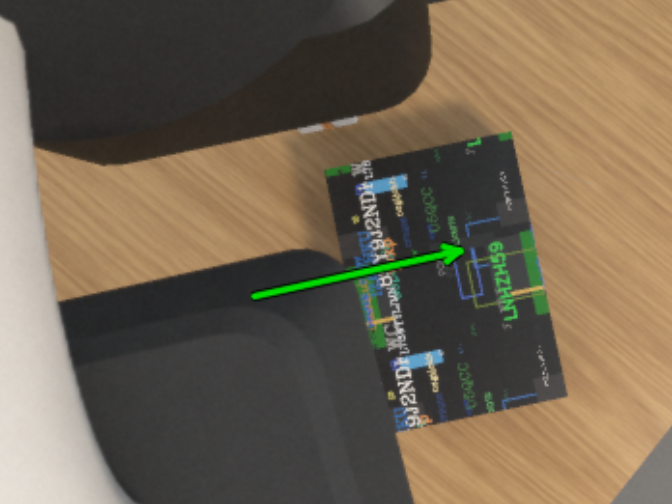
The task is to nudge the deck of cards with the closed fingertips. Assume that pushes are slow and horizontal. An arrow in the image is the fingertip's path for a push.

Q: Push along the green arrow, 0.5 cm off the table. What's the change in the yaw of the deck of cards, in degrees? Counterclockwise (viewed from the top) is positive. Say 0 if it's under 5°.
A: -16
